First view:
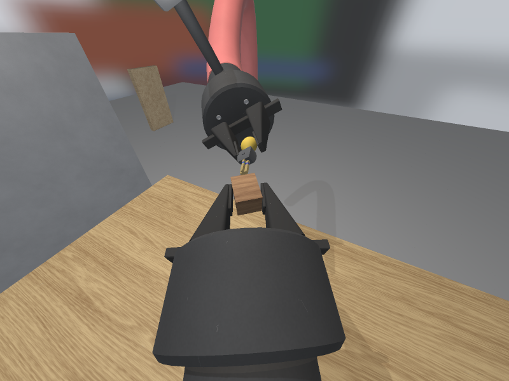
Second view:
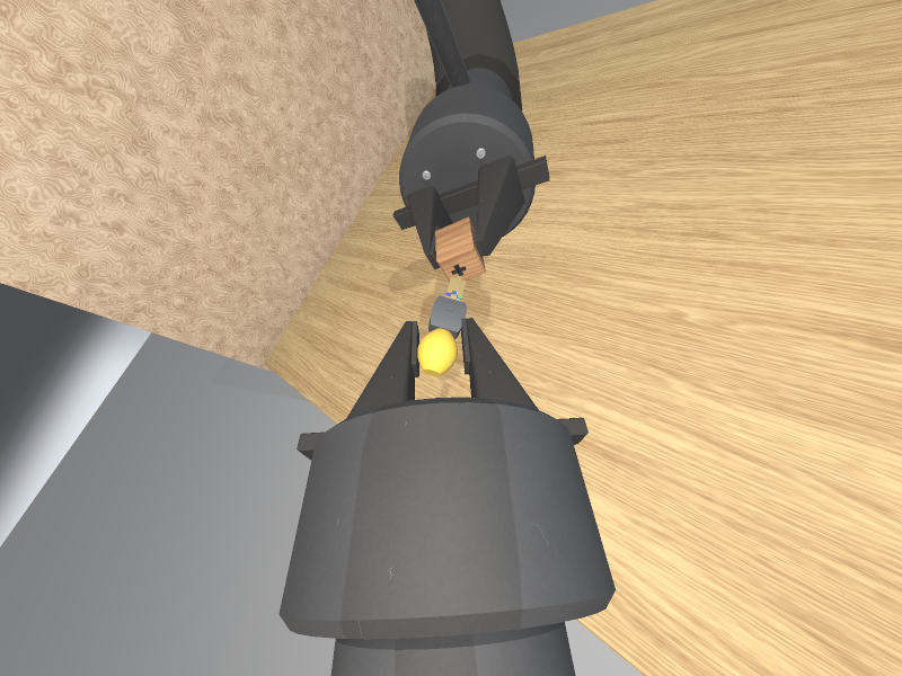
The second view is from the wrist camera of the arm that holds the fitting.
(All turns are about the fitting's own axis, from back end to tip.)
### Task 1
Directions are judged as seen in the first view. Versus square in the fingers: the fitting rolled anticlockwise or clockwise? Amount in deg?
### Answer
Anticlockwise, 10 degrees
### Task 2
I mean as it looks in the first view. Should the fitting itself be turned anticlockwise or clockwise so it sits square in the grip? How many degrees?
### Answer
Clockwise, 10 degrees
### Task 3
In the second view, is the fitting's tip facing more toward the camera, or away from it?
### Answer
Away
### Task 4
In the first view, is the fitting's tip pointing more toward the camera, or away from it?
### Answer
Toward
